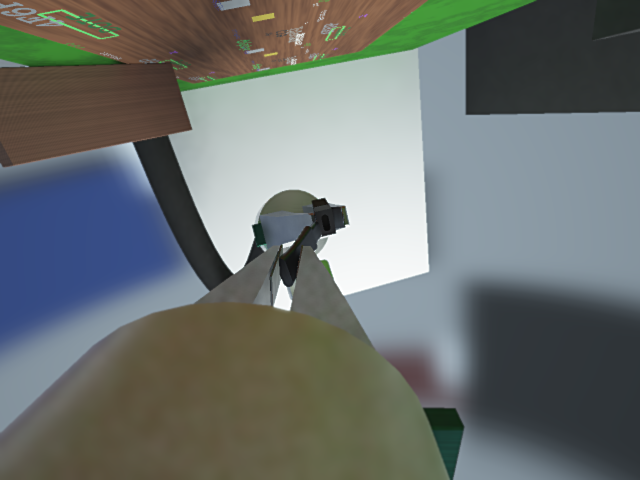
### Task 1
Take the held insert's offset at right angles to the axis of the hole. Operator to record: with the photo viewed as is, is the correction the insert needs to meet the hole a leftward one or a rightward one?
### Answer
Rightward
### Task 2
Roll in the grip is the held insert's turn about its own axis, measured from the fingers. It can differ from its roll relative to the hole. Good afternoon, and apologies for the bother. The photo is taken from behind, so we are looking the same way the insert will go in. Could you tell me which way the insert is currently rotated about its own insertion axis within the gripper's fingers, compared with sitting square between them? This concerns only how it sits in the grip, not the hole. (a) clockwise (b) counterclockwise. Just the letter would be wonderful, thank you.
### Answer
b
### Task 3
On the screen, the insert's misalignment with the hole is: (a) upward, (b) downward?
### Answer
(b) downward
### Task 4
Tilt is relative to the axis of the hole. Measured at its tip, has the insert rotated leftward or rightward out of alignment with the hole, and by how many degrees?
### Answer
Rightward, 21°
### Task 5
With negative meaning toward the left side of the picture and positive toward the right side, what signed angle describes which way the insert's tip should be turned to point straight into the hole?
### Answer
-21°
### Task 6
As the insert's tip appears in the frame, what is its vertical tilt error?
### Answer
Tip tilted up
